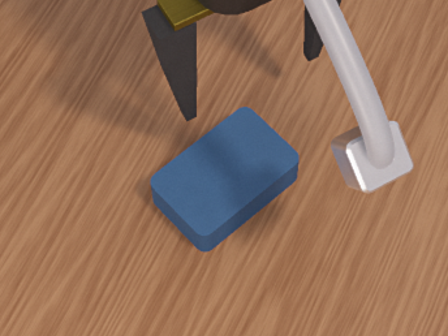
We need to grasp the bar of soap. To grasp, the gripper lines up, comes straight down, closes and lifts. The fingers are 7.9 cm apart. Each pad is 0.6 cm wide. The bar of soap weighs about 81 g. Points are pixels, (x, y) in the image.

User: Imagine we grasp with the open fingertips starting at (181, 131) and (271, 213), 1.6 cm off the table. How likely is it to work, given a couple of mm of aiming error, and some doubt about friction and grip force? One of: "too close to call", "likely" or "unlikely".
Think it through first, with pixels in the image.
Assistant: Way in: clear.
The fingers overlap it by 0.8 cm from their tips.
Width at the pads: 5.2 cm
Once gripped, the pads press on it head-on.
Weight: about 81 g
Center of mass: (225, 178), 0.2 cm horizontally from the middle of where it's gripped
The pads can hold that.
Answer: likely
